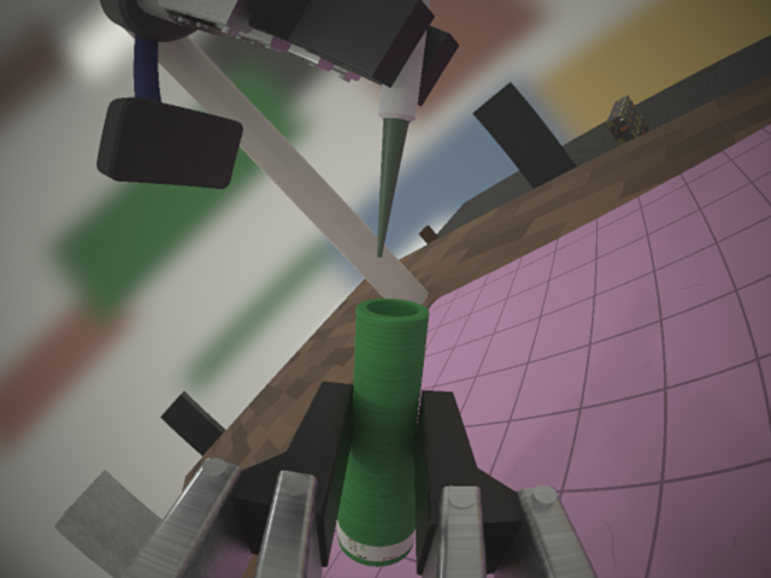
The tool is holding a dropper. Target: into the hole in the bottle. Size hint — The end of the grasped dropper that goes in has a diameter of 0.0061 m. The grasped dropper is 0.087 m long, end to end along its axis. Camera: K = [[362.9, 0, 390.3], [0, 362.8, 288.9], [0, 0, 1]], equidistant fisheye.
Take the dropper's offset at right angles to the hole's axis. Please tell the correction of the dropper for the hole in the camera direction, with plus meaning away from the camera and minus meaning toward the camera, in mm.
-2.8 mm
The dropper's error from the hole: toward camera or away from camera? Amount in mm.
Away from camera, 2.8 mm.
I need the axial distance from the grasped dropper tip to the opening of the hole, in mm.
11.5
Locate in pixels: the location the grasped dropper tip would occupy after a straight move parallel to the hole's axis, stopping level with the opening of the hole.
(376, 303)
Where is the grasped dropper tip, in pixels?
(379, 257)
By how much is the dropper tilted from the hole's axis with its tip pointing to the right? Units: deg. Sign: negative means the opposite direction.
-3
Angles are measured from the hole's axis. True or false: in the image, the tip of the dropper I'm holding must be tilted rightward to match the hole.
True
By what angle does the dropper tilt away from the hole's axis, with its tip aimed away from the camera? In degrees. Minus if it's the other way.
1
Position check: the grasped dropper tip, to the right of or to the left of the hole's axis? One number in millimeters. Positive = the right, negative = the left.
-4.0
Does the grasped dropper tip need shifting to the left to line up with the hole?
no
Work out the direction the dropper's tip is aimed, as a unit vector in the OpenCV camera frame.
[-0.12, 0.96, 0.27]
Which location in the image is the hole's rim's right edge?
(419, 309)
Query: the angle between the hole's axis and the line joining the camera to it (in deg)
73
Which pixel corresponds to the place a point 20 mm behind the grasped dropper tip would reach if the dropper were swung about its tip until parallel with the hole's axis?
(384, 172)
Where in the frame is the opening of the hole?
(393, 308)
